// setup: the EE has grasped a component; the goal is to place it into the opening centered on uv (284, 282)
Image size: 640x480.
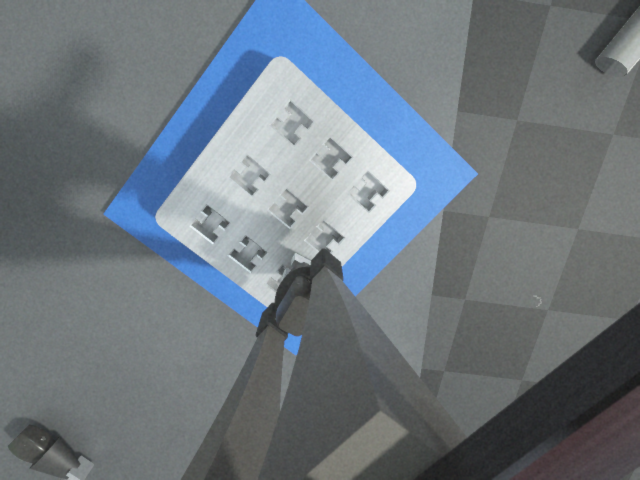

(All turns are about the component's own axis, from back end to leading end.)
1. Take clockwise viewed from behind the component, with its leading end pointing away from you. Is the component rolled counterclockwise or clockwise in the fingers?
Counterclockwise
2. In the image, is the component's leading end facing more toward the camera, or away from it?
Away
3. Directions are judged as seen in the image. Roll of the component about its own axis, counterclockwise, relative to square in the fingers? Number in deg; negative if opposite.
11
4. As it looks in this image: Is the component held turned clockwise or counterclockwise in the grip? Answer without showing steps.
Counterclockwise
